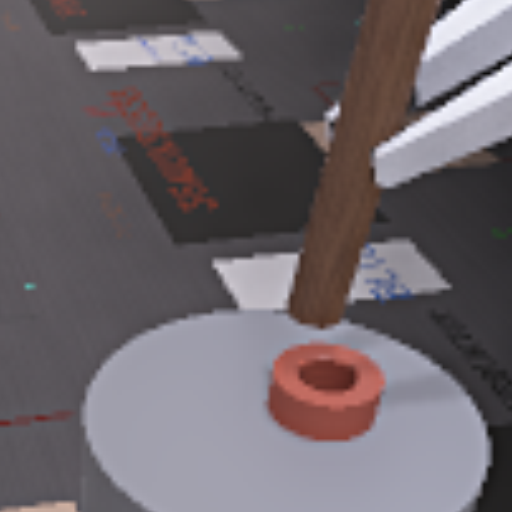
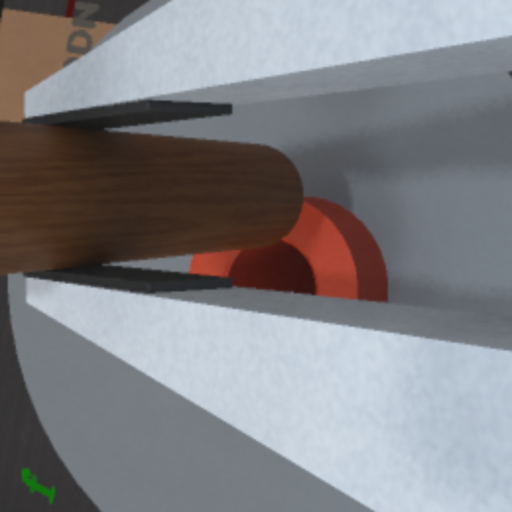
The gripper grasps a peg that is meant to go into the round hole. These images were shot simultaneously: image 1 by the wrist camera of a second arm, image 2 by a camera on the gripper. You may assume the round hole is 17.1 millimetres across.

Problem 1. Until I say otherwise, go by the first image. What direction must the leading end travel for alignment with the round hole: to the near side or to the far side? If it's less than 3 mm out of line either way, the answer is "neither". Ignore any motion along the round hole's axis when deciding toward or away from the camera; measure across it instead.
near side
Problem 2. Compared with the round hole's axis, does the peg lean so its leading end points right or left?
left
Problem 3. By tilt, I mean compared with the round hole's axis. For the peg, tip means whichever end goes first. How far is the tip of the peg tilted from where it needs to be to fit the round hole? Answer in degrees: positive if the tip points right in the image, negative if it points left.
-5°
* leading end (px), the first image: (313, 312)
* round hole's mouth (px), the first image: (328, 373)
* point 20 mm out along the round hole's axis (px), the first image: (340, 315)
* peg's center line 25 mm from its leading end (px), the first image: (335, 237)
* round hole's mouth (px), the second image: (267, 287)
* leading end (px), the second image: (254, 196)
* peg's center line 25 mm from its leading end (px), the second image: (179, 196)
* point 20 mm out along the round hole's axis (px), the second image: (206, 291)
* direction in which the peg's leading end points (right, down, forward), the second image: [0.58, -0.03, 0.81]
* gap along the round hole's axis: 11.4 mm
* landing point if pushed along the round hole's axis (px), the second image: (287, 198)
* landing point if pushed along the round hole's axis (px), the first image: (307, 344)
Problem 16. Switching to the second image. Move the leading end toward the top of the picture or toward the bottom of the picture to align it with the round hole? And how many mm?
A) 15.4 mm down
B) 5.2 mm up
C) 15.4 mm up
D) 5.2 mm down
A
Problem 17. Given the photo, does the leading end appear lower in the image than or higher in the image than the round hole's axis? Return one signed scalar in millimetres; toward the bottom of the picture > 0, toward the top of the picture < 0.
-15.4
